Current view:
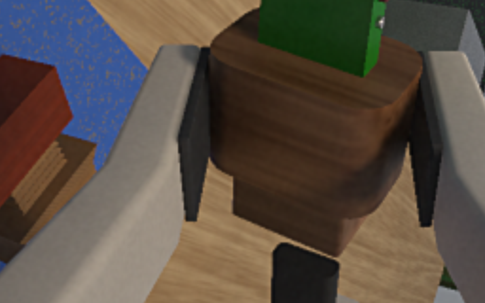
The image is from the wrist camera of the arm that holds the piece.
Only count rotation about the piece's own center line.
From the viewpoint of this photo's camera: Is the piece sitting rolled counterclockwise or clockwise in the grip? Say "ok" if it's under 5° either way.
Clockwise

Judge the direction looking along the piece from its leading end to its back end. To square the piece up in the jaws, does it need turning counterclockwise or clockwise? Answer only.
Clockwise

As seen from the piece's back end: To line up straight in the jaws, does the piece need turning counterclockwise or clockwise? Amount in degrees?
Counterclockwise, 26°
